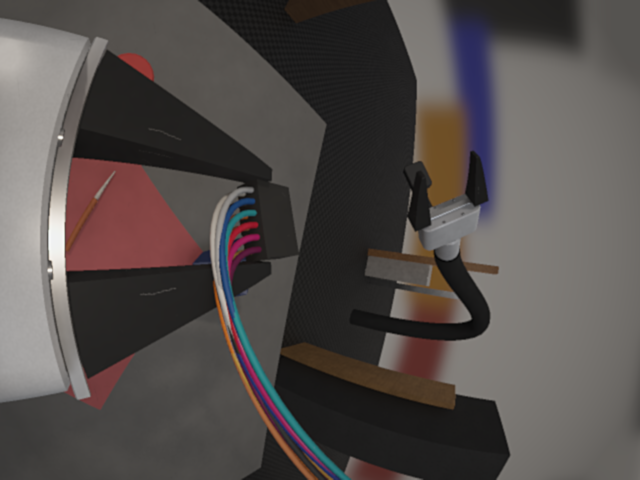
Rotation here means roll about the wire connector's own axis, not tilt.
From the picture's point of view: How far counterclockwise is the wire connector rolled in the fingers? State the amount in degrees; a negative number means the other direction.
11.3
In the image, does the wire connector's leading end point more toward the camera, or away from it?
Away
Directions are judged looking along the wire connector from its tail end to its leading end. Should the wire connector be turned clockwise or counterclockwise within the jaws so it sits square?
Clockwise
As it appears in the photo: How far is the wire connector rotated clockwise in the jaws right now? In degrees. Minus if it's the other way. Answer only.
-11.3
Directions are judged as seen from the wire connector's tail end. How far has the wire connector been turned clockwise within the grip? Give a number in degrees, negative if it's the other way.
-11.3
